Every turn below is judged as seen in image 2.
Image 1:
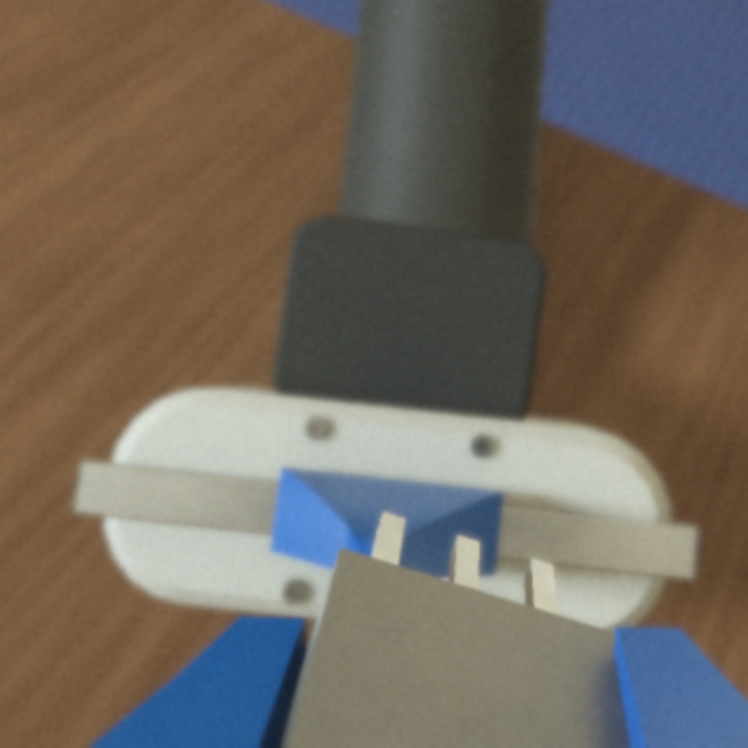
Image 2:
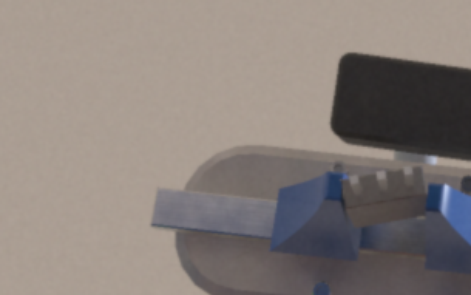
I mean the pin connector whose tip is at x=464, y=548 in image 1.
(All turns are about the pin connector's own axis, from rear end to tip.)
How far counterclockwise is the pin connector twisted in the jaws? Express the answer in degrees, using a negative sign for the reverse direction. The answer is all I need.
16.8
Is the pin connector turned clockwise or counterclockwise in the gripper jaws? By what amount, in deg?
Counterclockwise, 16.8 degrees
